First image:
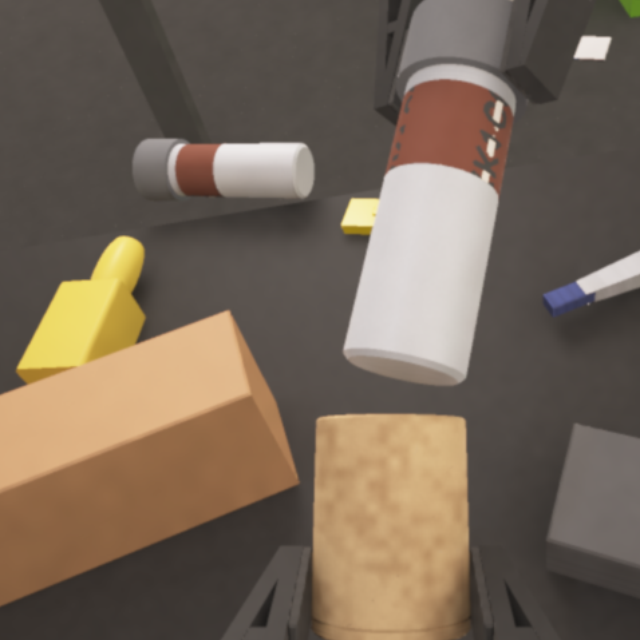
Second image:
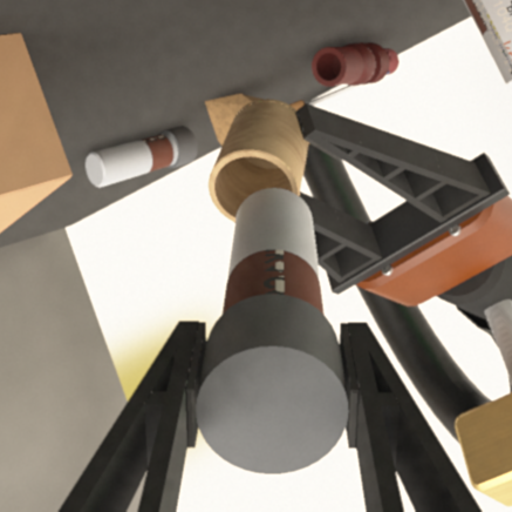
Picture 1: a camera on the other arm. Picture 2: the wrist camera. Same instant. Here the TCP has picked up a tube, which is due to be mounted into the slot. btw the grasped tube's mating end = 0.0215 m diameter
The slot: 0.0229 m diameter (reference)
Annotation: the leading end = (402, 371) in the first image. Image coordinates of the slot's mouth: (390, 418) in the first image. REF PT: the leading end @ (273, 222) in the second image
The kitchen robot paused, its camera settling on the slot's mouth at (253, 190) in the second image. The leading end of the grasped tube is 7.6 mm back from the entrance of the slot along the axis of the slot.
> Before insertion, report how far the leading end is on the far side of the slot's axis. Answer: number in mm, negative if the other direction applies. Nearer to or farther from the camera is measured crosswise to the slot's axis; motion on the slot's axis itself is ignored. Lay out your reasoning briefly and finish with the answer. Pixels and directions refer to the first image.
The first image: leading end at (402, 371), slot at (390, 418)
The second image: leading end at (273, 222), slot at (253, 190)
Let g be the gap along the axis, d the offset away from the first image's camera, and s the offset to the right in the first image
s ≈ 2.1 mm
In the first image it looks 8.1 mm out along the axis: 1.0 g - 0.06 d = 8.1
In the second image it looks 8.1 mm across the axis (right is positive): -0.83 d + 0.55 s = 8.1
Solving: g = 7.6 mm, d = -8.4 mm
So: -8.4
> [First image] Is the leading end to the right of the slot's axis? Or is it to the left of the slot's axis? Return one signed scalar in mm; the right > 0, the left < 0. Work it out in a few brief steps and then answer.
Leading end at (402, 371), slot at (390, 418)
Gap along the axis ≈ 7.6 mm
Pushed straight in, it lands at (403, 416)
Its miss has a component of 12.1 px to the right
Scale that way ≈ 5.72 px/mm
Offset = 12.1 / 5.72 = 2.1 mm
So: 2.1
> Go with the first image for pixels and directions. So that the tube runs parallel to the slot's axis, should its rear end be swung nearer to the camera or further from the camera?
Nearer
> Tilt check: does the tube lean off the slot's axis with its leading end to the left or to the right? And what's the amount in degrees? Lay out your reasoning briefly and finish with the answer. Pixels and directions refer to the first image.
Leading end at (402, 371)
50 mm back along its center line: (456, 119)
If it were straight, that would be at (401, 108)
The difference has a component of 54.7 px to the right
At about 5.22 px/mm, that's 54.7 / 5.22 = 10.5 mm
Its rear end leans asin(10.5 / 50) = 12° that way, so its leading end points to the left
So: Left, 12 degrees
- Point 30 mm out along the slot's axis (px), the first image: (390, 259)
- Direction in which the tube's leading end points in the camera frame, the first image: [-0.21, 0.93, -0.29]
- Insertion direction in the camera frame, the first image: [0.00, 0.97, -0.26]
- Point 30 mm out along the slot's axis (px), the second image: (232, 259)
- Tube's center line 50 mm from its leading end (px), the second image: (272, 337)
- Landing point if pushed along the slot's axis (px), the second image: (277, 206)
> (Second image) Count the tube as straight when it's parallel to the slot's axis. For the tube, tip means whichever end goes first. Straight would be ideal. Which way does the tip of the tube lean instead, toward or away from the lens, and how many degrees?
Away from the lens, 11°
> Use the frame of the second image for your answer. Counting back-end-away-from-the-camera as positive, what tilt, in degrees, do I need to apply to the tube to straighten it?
11 degrees
